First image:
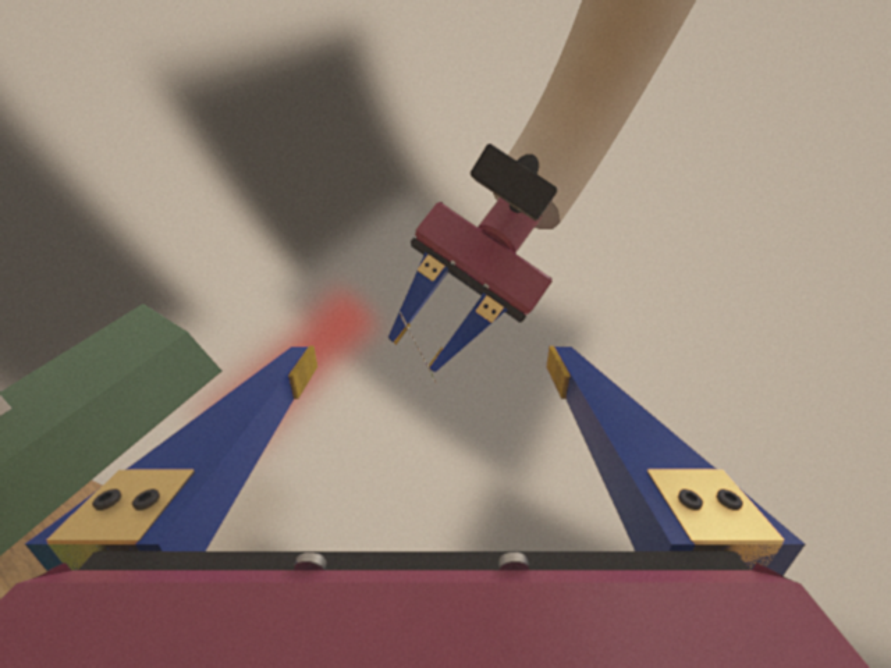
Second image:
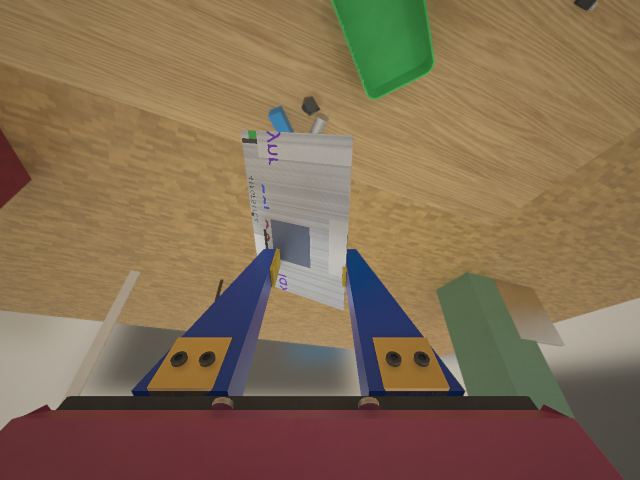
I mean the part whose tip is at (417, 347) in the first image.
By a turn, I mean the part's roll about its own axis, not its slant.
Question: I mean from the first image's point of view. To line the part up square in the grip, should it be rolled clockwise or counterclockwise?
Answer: counterclockwise

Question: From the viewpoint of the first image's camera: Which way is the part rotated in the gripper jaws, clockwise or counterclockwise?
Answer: clockwise

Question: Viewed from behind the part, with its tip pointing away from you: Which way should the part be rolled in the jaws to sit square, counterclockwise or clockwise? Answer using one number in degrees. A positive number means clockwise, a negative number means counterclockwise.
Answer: 26

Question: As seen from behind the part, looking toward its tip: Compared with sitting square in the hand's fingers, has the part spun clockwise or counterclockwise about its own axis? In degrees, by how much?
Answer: counterclockwise, 26°
